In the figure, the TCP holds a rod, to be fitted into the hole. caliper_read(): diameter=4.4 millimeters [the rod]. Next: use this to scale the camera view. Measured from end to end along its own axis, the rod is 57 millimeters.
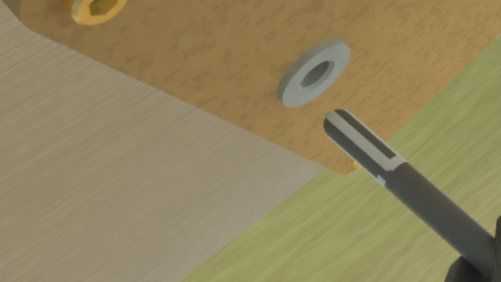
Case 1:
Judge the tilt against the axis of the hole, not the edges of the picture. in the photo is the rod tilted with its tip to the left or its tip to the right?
left
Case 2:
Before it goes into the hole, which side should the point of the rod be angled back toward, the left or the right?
It should be angled back toward the right.
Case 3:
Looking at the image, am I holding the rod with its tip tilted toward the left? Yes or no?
Yes
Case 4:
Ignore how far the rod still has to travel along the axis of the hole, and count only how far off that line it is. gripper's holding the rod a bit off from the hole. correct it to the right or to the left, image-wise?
to the right
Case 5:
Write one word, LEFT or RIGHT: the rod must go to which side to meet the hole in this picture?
RIGHT
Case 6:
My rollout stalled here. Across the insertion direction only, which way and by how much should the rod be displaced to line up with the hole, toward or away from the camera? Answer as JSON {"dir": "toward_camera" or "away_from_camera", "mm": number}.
{"dir": "toward_camera", "mm": 0.8}
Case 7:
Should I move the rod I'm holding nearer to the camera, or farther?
I should move it nearer.
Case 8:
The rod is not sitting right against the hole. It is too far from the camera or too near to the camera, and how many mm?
Too far from the camera, by 0.8 mm.
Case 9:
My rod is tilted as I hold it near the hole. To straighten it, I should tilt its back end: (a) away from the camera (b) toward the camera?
a
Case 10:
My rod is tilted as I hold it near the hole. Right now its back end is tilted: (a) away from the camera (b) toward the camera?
b
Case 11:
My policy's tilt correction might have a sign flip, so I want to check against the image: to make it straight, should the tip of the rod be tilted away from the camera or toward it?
The tip should be tilted toward the camera.
